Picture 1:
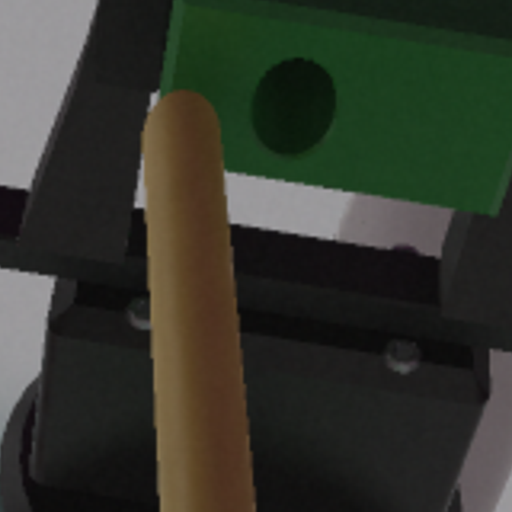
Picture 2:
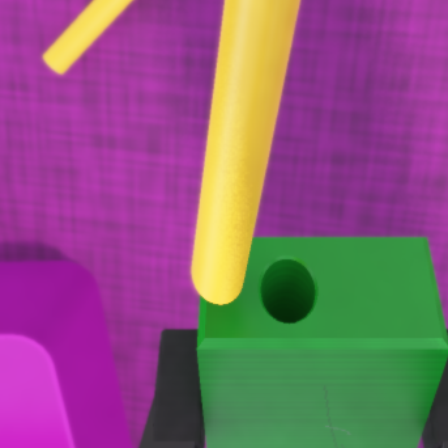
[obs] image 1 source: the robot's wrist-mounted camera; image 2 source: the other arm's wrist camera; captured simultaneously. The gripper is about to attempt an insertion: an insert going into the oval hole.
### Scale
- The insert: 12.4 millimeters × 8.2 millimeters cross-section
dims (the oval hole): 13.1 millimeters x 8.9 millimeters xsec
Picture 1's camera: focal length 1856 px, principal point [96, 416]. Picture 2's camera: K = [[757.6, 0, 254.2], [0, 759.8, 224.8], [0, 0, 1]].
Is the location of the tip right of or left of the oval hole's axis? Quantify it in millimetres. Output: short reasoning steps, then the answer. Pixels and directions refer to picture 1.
Tip at [181, 138], oval hole at [292, 110]
Gap along the axis ≈ 5.7 mm
Pushed straight in, it lands at [186, 104]
Its miss has a component of 106.0 px left
Scale that way ≈ 9.42 px/mm
Offset = 106.0 / 9.42 = 11.3 mm
So: left, 11.3 mm

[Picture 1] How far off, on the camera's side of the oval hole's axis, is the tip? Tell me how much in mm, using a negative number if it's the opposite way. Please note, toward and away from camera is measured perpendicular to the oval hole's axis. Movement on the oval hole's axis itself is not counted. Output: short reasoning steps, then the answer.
Picture 1: tip at [181, 138], oval hole at [292, 110]
Picture 2: tip at [217, 273], oval hole at [288, 288]
Let g be the gap along the axis, d the offset away from picture 1's camera, and s the offset to the right in picture 1
s ≈ -11.3 mm
In picture 1 it looks 3.8 mm out along the axis: 0.62 g + 0.78 d + 0.04 s = 3.8
In picture 2 it looks 1.8 mm out along the axis: 0.62 g - 0.78 d + 0.1 s = 1.8
Solving: g = 5.8 mm, d = 0.8 mm
So: -0.8

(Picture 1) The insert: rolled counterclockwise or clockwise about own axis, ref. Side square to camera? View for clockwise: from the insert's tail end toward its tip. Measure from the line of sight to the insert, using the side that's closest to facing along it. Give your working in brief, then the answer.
Across its tip, its midline runs from [142, 138] to [220, 137]
Square to the camera, that would run from [142, 141] to [220, 135]
So it's rolled about 5° clockwise
So: clockwise

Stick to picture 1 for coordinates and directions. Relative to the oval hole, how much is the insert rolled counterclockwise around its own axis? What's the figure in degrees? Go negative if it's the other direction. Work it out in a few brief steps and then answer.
Across its tip, its midline runs from [142, 138] to [220, 137]
Matched to the oval hole, that would run from [143, 135] to [219, 141]
So it's rolled about 6° counterclockwise
So: +6

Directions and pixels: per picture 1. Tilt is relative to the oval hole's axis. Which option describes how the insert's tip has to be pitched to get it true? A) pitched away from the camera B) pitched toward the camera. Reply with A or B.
B

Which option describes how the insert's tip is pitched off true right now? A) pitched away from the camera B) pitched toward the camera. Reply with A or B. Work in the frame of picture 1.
A

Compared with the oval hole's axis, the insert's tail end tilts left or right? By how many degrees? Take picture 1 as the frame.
right, 8°
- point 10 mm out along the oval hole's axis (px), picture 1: [286, 171]
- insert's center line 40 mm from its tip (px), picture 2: [253, 51]
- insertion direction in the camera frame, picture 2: [0.00, 0.68, 0.73]
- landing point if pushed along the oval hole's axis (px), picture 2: [218, 295]

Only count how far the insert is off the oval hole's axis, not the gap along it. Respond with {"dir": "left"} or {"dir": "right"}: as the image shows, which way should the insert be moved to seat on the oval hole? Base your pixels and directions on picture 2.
{"dir": "right"}

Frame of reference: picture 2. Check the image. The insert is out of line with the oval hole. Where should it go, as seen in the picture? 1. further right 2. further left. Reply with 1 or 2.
1
